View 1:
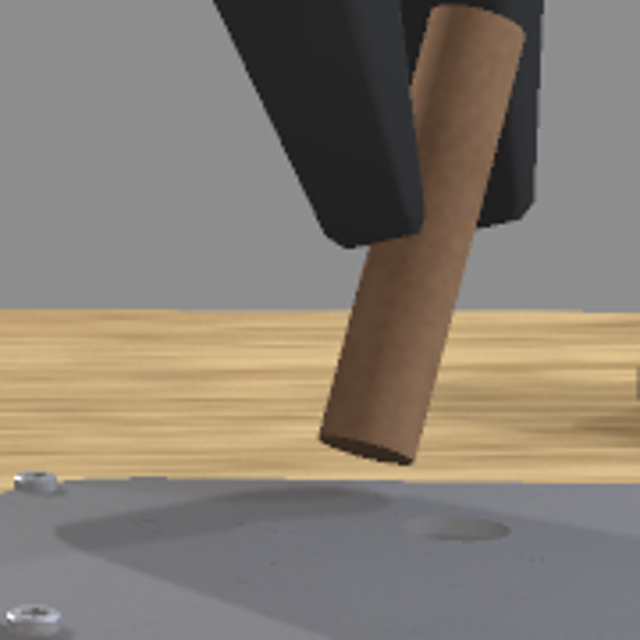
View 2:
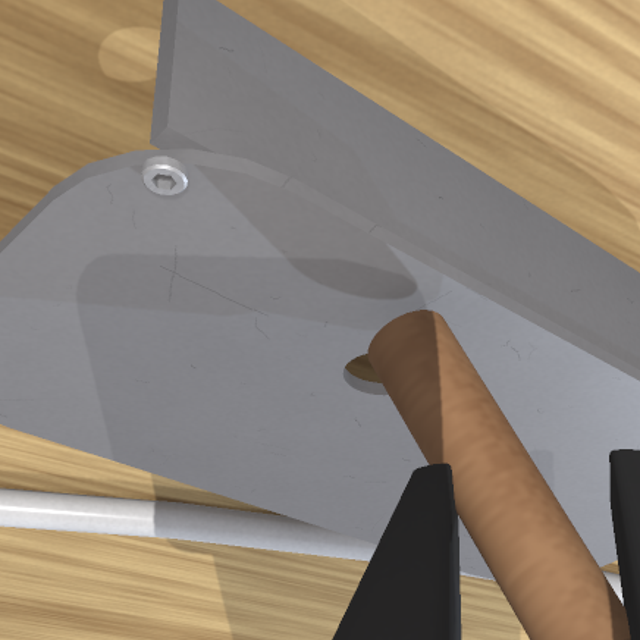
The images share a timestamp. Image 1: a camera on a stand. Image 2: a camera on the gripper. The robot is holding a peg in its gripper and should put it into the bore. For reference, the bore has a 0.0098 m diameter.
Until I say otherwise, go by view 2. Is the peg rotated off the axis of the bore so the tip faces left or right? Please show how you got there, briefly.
Tip at (407, 340)
30 mm back along its center line: (537, 557)
If it were straight, that would be at (414, 595)
The difference has a component of 123.0 px right
At about 10.13 px/mm, that's 123.0 / 10.13 = 12.1 mm
Its tail end leans asin(12.1 / 30) = 24° that way, so its tip points left
=> Left
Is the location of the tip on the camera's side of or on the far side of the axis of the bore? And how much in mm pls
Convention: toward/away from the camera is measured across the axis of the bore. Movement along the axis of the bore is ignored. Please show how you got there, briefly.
View 2: tip at (407, 340), bore at (384, 374)
View 1: tip at (366, 450), bore at (456, 528)
Let g be the gap along the axis, d the offset away from view 2's camera, and s the offset to the right in view 2
s ≈ 2.7 mm
In view 2 it looks -3.6 mm out along the axis: 0.84 g + 0.54 d - 0.01 s = -3.6
In view 1 it looks -8.9 mm across the axis (right is positive): 0.77 d + 0.63 s = -8.9
Solving: g = 4.6 mm, d = -13.8 mm
=> Camera's side, 13.8 mm
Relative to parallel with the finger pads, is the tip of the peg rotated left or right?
Left
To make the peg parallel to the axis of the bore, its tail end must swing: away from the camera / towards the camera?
Away
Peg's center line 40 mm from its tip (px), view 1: (470, 54)
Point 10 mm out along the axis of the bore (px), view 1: (462, 420)
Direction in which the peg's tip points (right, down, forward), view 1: [-0.25, 0.96, -0.14]
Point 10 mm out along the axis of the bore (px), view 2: (385, 446)
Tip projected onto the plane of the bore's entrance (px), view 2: (406, 307)
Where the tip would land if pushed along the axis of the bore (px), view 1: (364, 496)
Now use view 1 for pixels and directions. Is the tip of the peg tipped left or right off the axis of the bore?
Left
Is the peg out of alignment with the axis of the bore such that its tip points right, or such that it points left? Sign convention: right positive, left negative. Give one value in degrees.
-12
